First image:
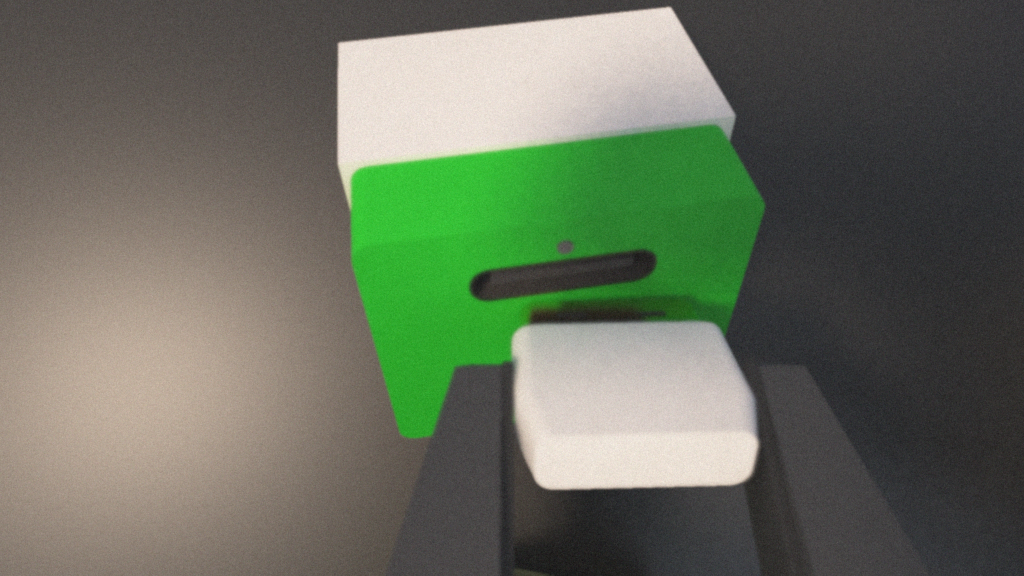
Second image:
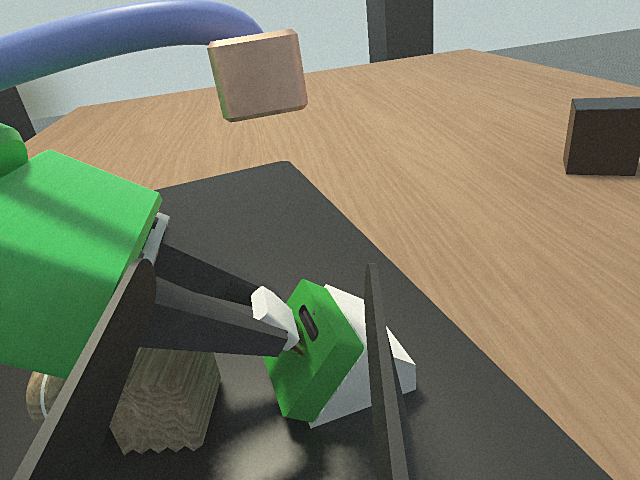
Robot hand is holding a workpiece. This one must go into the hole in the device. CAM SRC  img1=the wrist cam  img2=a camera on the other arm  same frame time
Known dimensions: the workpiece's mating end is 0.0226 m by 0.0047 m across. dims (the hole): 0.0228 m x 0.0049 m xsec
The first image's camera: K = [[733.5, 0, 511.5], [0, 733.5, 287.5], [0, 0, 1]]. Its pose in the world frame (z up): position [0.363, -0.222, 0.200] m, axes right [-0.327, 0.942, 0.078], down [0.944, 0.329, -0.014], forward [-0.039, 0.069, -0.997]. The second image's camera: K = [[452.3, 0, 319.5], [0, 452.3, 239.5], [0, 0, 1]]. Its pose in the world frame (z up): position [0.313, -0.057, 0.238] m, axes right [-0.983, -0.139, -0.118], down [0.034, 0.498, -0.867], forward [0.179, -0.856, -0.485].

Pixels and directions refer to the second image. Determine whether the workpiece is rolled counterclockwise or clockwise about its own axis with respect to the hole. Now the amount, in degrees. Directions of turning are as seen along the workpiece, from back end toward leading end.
clockwise, 3 deg
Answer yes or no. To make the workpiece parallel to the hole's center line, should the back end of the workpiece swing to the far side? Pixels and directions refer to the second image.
yes
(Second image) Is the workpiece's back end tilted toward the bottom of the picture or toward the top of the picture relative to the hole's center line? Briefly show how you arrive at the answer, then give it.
Leading end at (300, 339)
20 mm back along its center line: (270, 313)
If it were straight, that would be at (261, 327)
The difference has a component of 16.2 px toward the top of the picture
At about 2.46 px/mm, that's 16.2 / 2.46 = 6.6 mm
Its back end leans asin(6.6 / 20) = 19° that way, so its leading end points toward the bottom of the picture
So: up
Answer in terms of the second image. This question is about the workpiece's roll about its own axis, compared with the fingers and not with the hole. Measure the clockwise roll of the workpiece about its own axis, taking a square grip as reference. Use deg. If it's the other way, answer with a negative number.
0
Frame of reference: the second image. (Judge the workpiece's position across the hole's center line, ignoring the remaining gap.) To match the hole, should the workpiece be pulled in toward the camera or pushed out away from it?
Pushed out
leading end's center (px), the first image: (606, 314)
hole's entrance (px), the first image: (563, 275)
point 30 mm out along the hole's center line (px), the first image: (625, 499)
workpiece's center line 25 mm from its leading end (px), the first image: (641, 447)
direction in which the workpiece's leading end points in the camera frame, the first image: [-0.03, -0.51, 0.86]
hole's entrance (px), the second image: (308, 322)
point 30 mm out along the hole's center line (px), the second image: (249, 301)
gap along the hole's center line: 1.9 mm
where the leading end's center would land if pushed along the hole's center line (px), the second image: (304, 341)
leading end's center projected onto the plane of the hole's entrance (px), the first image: (602, 303)
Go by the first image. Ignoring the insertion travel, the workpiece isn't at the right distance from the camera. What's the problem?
It's too far from the camera.
